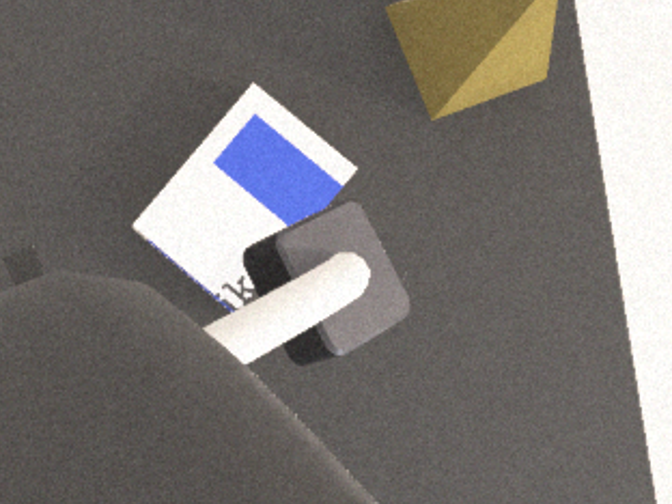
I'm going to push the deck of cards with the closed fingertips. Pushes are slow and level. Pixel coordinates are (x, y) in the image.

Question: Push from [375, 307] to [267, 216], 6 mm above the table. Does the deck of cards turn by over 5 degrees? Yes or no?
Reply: No
